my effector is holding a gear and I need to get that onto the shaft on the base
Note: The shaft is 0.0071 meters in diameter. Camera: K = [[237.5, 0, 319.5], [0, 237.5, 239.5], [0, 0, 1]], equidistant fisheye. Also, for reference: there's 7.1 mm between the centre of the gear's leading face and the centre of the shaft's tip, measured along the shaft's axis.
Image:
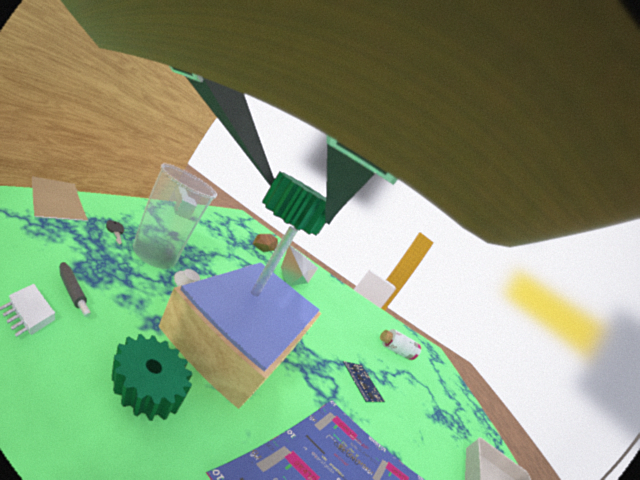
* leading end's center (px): (290, 217)
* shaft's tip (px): (293, 228)
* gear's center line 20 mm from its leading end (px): (306, 190)
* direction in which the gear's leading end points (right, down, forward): [-0.54, 0.81, 0.23]
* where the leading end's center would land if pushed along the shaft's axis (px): (284, 226)
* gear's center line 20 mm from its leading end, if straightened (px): (306, 190)
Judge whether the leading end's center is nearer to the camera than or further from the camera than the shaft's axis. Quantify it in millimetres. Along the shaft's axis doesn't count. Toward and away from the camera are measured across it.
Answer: Unclear from this view: probably between 16.0 mm nearer and 4.0 mm nearer. I'd look again from closer, or from another side.
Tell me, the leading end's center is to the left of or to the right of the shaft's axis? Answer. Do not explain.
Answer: left
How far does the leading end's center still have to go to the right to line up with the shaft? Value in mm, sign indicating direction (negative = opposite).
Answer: +5.9
